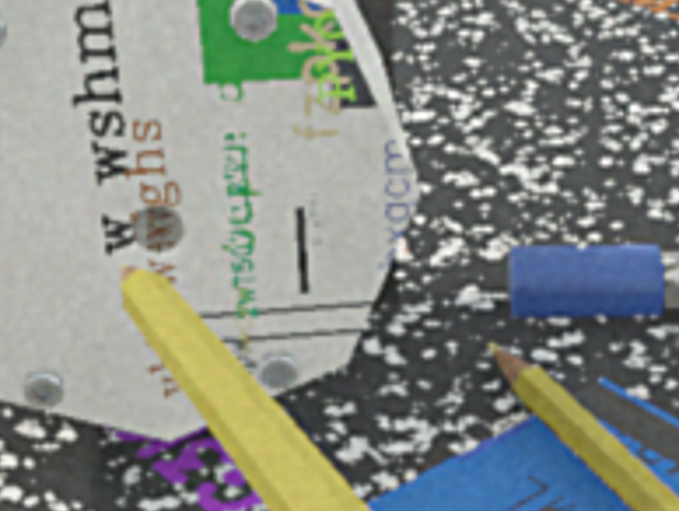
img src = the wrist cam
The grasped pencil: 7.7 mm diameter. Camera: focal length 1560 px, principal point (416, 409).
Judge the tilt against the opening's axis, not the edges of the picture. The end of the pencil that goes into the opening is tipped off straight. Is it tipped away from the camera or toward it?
away
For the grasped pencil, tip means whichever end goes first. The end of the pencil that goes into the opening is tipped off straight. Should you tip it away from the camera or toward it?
toward
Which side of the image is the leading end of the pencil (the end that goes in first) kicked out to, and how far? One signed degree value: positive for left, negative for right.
12°
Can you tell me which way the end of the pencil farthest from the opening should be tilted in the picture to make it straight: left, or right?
Left
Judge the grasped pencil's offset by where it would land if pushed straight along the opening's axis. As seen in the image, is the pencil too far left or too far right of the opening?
Too far left
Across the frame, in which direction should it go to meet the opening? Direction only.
right
